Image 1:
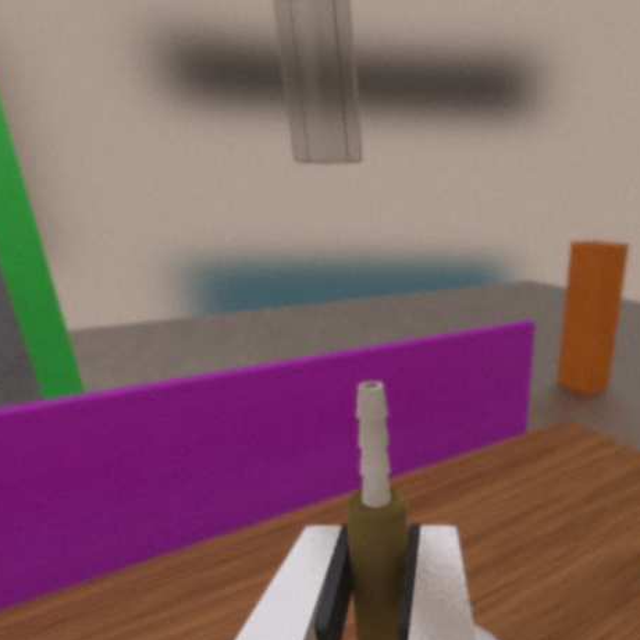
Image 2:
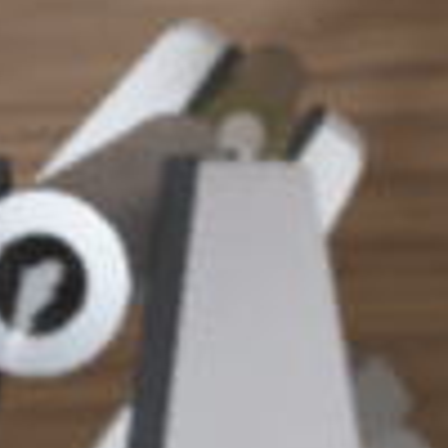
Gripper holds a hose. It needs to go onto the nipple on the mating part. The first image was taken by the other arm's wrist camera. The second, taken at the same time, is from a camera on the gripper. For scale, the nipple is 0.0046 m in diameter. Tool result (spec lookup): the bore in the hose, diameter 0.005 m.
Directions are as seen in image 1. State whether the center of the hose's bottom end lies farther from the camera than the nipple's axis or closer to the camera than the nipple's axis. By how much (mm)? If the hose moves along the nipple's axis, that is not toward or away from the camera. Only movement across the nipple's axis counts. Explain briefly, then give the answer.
Leading end at [329, 162], nipple at [370, 385]
Gap along the axis ≈ 29.6 mm
Pushed straight on, it lands at [345, 382]
Its miss has a component of 4.2 px farther from the camera
Scale that way ≈ 2.28 px/mm
Offset = 4.2 / 2.28 = 1.8 mm
Answer: Farther, 1.8 mm
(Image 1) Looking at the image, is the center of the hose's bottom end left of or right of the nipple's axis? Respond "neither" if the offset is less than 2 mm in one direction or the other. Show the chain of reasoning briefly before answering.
Leading end at [329, 162], nipple at [370, 385]
Gap along the axis ≈ 29.6 mm
Pushed straight on, it lands at [345, 382]
Its miss has a component of 25.4 px left
Scale that way ≈ 6.83 px/mm
Offset = 25.4 / 6.83 = 3.7 mm
Answer: Left
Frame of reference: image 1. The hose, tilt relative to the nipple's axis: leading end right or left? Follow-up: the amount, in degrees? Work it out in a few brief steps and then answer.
Leading end at [329, 162]
10 mm back along its center line: [319, 68]
If it were straight, that would be at [322, 68]
The difference has a component of 3.1 px left
At about 8.68 px/mm, that's 3.1 / 8.68 = 0.4 mm
Its tail end leans asin(0.4 / 10) = 2° that way, so its leading end points right
Answer: Right, 2°
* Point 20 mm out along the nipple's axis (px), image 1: [363, 243]
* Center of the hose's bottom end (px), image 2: [170, 167]
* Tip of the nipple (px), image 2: [230, 159]
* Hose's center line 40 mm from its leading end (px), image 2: [72, 253]
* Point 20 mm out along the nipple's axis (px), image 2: [214, 190]
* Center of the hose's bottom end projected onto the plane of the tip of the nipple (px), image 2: [202, 125]
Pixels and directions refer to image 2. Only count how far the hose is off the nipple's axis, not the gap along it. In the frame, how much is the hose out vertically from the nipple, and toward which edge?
3.2 mm, toward the top edge
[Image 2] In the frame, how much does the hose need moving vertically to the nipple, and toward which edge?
3.2 mm, toward the bottom edge
